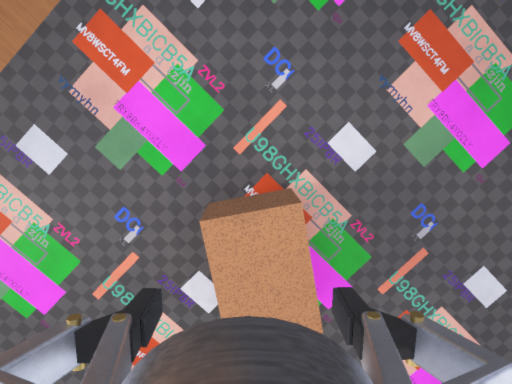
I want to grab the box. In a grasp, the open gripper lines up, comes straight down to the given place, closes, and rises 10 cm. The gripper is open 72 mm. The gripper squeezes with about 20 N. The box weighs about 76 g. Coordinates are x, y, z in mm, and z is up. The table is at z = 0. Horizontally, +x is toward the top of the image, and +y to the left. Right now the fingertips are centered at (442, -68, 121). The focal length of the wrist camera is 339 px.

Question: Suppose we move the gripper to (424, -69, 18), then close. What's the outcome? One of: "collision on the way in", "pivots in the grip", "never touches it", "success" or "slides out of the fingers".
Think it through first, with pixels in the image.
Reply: Open fingertips: (201, 254) and (298, 254)
Their height above the table: 18 mm
Way in: a finger hits the box at (307, 265).
Answer: collision on the way in

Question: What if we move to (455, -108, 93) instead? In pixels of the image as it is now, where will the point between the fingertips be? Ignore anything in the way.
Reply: (326, 248)

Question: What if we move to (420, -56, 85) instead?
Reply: (226, 304)

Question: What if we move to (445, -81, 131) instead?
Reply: (280, 305)

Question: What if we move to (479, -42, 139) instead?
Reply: (173, 230)
